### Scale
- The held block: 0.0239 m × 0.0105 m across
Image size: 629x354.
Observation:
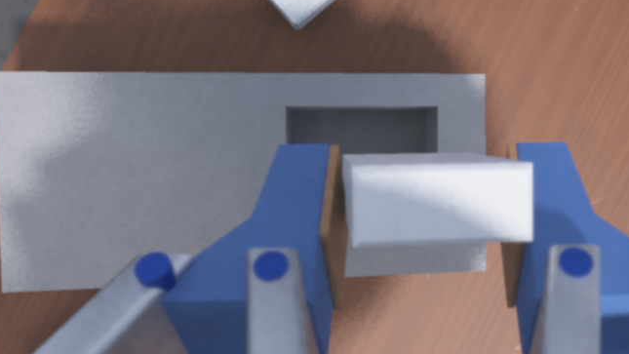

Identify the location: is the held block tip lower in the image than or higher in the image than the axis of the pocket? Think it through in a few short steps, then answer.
Tip at (406, 181), pocket at (363, 150)
Gap along the axis ≈ 15.5 mm
Pushed straight in, it lands at (397, 175)
Its miss has a component of 25.8 px toward the bottom of the picture
Scale that way ≈ 4.72 px/mm
Offset = 25.8 / 4.72 = 5.5 mm
Final answer: Lower
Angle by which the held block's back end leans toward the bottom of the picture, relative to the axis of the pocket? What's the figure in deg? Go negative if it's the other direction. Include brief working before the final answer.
Tip at (406, 181)
30 mm back along its center line: (431, 196)
If it were straight, that would be at (430, 196)
The difference has a component of 0.1 px toward the bottom of the picture
At about 6.81 px/mm, that's 0.1 / 6.81 = 0.0 mm
Its back end leans asin(0.0 / 30) = 0° that way
Final answer: 0
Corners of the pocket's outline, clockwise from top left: (285, 106), (437, 106), (438, 191), (287, 195)
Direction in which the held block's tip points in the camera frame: [-0.17, -0.05, 0.98]
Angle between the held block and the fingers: 44°
